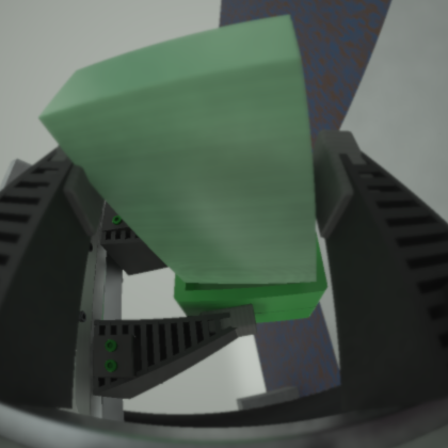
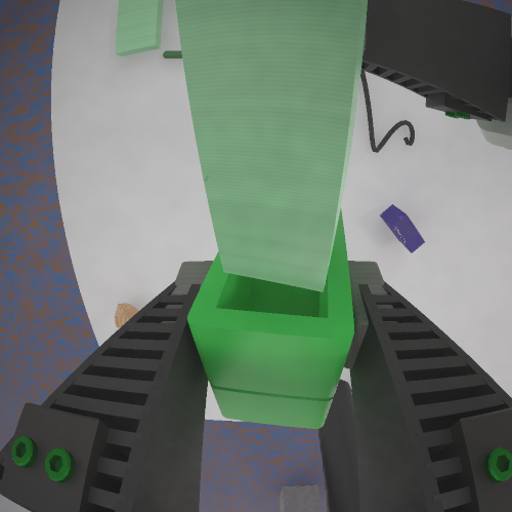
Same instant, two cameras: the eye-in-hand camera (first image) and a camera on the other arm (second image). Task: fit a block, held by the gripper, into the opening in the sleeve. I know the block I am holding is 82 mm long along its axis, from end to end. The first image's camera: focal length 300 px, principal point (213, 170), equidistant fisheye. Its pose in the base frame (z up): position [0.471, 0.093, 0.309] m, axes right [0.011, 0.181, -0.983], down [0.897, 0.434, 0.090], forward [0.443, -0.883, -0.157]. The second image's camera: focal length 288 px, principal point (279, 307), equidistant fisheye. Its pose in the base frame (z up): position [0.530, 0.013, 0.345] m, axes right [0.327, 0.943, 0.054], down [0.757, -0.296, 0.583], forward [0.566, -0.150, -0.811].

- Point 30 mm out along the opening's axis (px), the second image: (287, 111)
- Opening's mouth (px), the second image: (285, 237)
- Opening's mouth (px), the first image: (249, 264)
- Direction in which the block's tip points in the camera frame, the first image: [0.29, 0.65, 0.70]

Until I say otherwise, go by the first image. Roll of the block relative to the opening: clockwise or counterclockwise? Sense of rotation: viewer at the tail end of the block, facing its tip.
Clockwise

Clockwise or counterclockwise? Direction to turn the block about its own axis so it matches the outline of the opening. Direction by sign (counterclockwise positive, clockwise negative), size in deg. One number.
8
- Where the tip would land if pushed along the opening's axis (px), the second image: (300, 238)
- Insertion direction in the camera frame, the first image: [0.11, 0.68, 0.72]
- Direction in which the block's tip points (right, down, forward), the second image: [0.01, 0.57, 0.82]

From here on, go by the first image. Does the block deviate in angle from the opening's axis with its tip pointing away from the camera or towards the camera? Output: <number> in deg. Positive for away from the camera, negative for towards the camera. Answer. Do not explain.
1
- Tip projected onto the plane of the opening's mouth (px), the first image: (249, 272)
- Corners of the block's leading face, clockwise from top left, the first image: (192, 242), (314, 237), (316, 281), (184, 282)
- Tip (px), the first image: (249, 261)
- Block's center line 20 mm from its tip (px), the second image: (305, 117)

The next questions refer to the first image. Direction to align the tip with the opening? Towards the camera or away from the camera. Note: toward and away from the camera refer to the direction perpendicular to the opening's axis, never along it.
Away

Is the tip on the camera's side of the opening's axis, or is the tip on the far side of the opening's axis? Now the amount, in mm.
3.5 mm to the camera's side

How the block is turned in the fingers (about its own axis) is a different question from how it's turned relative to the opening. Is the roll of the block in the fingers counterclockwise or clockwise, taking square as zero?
Clockwise

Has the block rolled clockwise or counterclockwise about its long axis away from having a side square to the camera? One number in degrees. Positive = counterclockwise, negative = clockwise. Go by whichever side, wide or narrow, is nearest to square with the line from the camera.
-27

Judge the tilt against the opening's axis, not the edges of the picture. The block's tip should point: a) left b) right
a

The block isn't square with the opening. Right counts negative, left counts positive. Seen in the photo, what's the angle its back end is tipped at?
11°
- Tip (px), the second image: (302, 201)
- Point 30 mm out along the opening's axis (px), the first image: (248, 224)
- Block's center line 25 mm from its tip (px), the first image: (233, 228)
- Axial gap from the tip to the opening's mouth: 9.8 mm

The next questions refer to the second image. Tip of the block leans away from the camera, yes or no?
Yes

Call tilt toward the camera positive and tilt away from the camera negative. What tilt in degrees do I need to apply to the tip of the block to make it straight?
+11°
